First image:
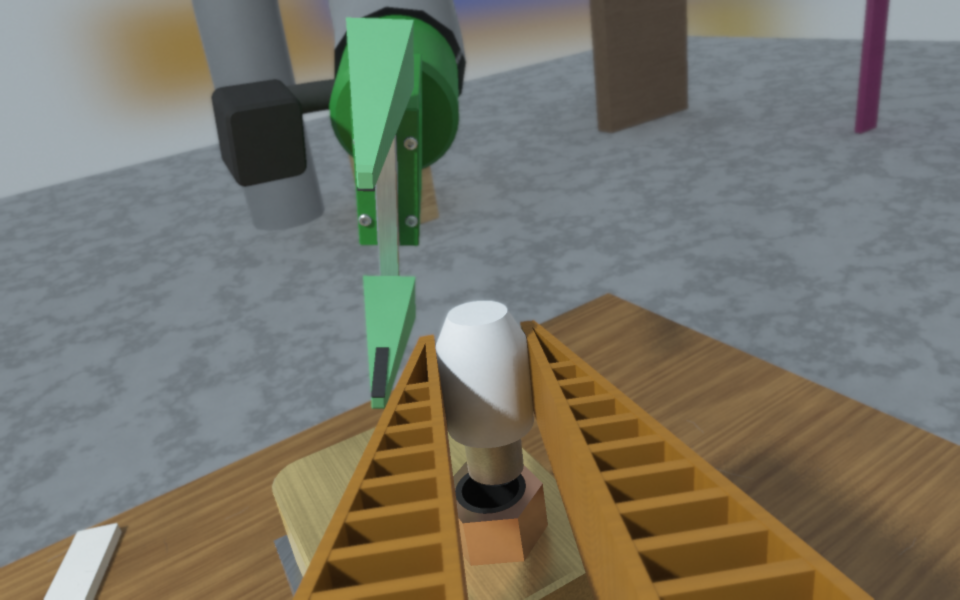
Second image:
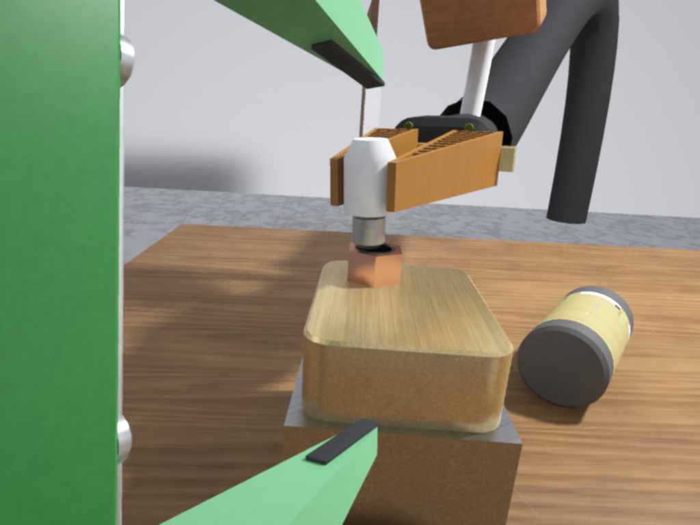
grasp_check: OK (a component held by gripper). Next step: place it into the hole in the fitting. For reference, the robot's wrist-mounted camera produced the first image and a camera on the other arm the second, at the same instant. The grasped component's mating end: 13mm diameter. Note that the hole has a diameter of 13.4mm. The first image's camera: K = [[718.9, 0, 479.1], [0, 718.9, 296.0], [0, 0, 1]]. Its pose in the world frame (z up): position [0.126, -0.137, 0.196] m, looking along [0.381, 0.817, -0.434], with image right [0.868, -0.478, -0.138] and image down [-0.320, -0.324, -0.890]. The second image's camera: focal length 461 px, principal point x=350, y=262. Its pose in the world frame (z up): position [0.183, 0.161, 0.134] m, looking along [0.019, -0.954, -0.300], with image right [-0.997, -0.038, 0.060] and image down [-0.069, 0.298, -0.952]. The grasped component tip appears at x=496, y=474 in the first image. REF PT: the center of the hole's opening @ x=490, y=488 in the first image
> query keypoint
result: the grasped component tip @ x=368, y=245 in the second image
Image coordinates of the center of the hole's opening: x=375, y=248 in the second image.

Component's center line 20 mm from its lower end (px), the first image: x=487, y=399
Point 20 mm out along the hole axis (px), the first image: x=478, y=417
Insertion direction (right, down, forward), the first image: [0.14, 0.89, 0.43]
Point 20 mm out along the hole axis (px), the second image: x=379, y=198
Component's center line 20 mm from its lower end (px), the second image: x=369, y=195
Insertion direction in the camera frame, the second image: [-0.06, 0.95, 0.30]
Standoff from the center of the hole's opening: 1.4 mm
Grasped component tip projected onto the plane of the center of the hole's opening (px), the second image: x=368, y=248
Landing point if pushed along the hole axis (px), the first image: x=497, y=478
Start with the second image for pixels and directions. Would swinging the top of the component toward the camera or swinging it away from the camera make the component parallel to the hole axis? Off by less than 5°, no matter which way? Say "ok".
ok
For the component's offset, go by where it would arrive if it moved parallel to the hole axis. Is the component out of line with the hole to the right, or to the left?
left
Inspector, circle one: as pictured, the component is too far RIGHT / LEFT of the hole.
Left
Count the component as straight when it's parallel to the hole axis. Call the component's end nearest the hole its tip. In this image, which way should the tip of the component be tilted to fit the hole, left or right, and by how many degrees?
Left, 3 degrees
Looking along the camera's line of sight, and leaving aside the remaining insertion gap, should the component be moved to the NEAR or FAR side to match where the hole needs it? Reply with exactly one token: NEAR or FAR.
FAR
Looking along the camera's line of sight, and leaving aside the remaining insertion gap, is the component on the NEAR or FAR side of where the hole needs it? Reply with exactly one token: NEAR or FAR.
NEAR
